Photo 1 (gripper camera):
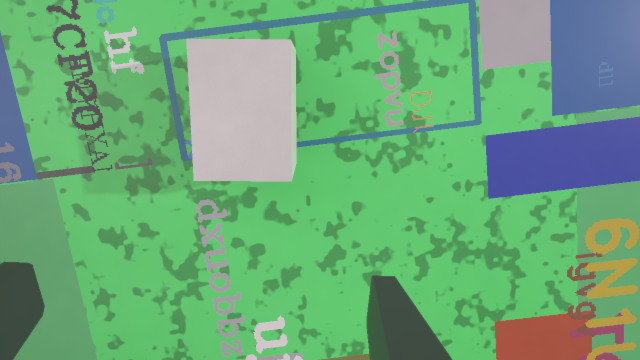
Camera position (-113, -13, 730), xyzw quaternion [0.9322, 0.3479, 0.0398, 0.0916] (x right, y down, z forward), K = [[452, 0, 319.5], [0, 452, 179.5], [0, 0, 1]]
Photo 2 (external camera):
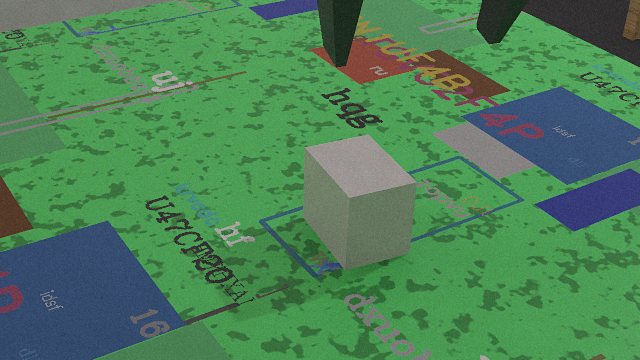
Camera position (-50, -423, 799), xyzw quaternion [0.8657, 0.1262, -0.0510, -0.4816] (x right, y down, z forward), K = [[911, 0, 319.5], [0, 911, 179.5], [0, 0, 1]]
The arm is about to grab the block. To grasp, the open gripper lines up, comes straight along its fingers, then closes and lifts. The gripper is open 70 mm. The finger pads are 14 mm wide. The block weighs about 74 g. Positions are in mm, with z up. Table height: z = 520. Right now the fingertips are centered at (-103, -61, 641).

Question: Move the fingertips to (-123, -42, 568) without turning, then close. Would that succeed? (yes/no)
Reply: no

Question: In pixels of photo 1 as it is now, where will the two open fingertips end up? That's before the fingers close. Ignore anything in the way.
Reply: (144, 126) and (340, 135)

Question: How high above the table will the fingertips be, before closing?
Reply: 48 mm

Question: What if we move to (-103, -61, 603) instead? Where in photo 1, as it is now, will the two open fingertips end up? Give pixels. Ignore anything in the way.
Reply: (116, 230) and (354, 239)

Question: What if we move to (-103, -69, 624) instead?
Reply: (61, 279) and (340, 289)

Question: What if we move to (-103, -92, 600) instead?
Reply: (60, 300) and (287, 308)

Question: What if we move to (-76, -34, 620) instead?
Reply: (235, 242) and (507, 253)

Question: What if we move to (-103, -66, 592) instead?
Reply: (121, 232) and (339, 240)

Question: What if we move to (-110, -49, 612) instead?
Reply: (106, 191) and (367, 201)

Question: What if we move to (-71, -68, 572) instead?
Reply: (211, 273) and (398, 280)
